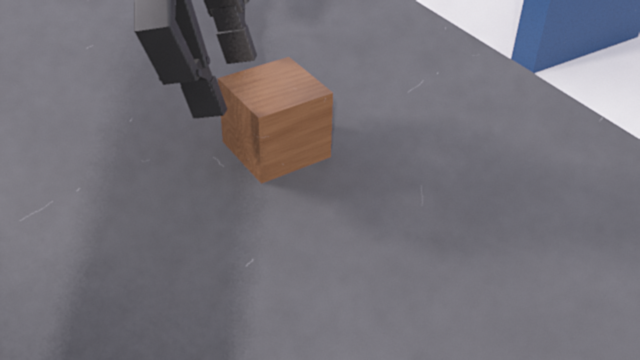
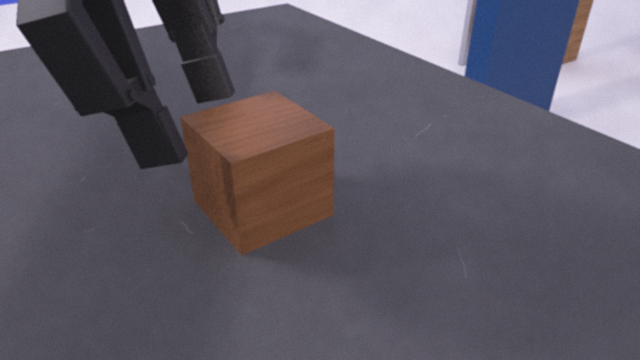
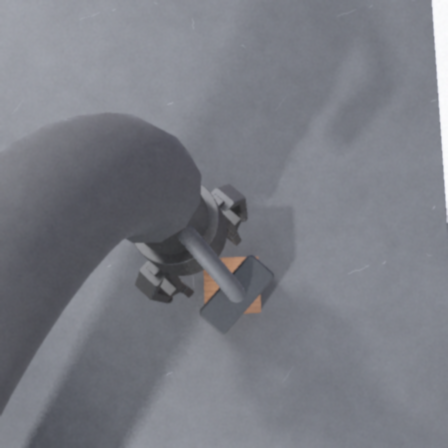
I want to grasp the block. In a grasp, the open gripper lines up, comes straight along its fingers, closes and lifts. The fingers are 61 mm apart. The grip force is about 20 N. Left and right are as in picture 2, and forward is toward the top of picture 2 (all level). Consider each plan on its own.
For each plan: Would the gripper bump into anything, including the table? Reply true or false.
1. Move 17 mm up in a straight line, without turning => false
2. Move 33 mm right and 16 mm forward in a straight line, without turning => true
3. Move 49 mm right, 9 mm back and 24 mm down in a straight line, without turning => true
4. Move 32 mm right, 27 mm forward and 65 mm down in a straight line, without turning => true
